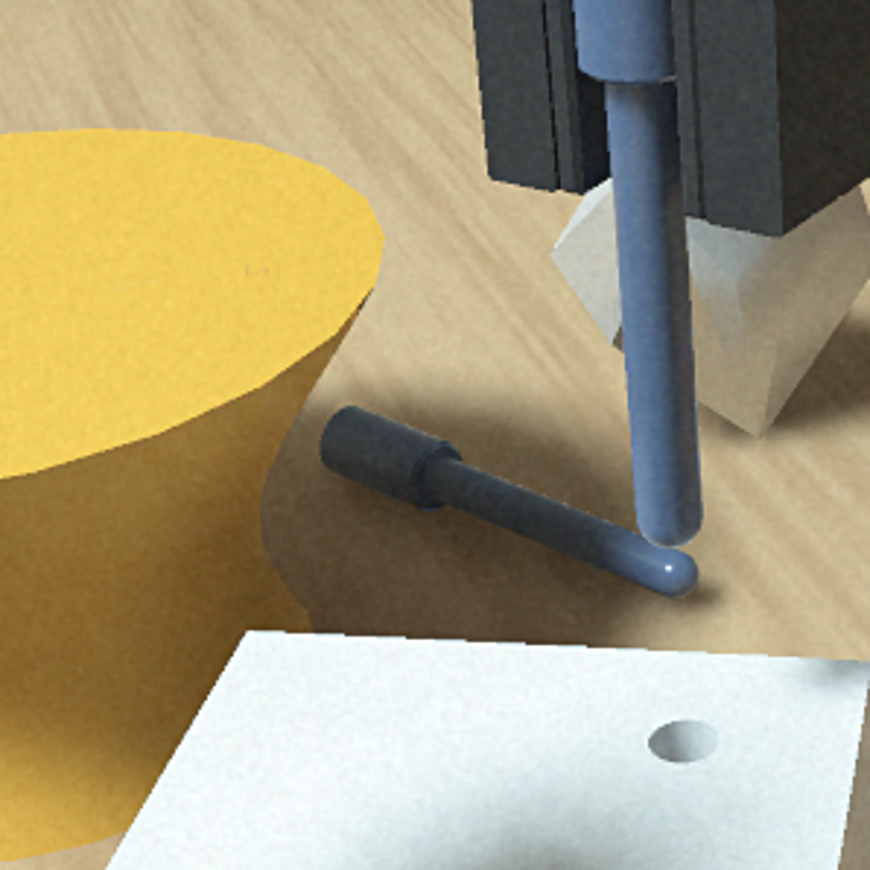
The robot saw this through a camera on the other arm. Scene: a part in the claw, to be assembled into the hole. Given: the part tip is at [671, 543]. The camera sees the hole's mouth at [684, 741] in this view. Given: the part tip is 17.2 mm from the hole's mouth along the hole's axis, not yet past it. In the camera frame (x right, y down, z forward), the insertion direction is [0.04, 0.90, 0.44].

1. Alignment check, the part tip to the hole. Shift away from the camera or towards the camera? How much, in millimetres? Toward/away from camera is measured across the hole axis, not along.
1 mm towards
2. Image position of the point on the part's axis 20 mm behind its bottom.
[655, 299]
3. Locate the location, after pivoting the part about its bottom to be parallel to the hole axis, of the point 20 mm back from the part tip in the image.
[655, 299]
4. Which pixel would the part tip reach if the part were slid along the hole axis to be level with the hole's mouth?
[684, 733]
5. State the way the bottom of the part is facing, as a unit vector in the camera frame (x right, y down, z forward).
[0.04, 0.90, 0.44]
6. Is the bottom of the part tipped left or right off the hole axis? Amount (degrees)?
0°
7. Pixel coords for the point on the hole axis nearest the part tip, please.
[671, 550]
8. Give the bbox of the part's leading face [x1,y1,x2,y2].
[656, 535, 686, 551]
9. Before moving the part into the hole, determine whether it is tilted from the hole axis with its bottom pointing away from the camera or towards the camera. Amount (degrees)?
0°
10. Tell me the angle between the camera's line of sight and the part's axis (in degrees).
59
